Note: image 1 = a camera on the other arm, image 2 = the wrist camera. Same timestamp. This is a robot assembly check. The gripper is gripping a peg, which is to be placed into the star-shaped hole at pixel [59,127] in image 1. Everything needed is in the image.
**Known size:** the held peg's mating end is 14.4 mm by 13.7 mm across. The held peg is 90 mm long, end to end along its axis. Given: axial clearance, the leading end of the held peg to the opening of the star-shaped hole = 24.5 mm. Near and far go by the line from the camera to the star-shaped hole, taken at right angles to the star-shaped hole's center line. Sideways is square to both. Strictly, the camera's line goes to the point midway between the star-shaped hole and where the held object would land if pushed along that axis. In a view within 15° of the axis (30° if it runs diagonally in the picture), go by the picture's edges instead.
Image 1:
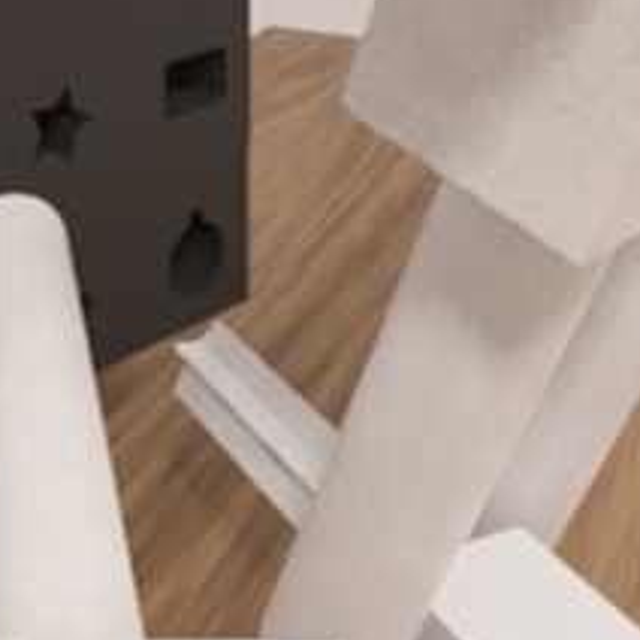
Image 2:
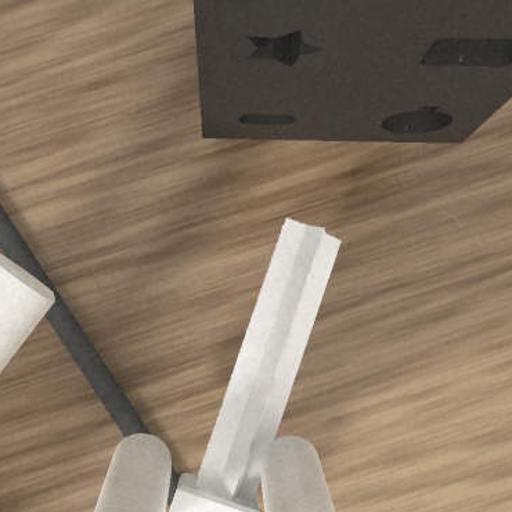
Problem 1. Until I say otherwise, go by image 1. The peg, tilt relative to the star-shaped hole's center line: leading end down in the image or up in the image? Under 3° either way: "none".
up
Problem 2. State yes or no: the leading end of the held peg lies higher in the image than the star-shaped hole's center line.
no
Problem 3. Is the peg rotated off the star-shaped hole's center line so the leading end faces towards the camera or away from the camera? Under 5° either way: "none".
away
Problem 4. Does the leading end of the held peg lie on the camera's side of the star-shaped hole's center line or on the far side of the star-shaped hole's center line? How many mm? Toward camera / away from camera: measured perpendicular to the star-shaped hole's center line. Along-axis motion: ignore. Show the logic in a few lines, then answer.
Image 1: leading end at (205, 359), star-shaped hole at (59, 127)
Image 2: leading end at (310, 229), star-shaped hole at (281, 48)
Let g be the gap along the axis, d the offset away from image 1's camera, and s the offset downward in image 1
s ≈ 25.1 mm
In image 1 it looks 37.3 mm out along the axis: 0.7 g + 0.72 d - 0.06 s = 37.3
In image 2 it looks 6.9 mm across the axis (right is positive): 0.76 d - 0.65 s = 6.9
Solving: g = 24.0 mm, d = 30.5 mm
So: far side, 30.5 mm
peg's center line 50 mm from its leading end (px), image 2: (239, 438)
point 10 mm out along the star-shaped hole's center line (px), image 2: (281, 104)
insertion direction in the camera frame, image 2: [0.02, -1.00, 0.05]
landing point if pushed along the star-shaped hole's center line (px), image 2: (311, 123)
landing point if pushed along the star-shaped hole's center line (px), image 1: (107, 306)
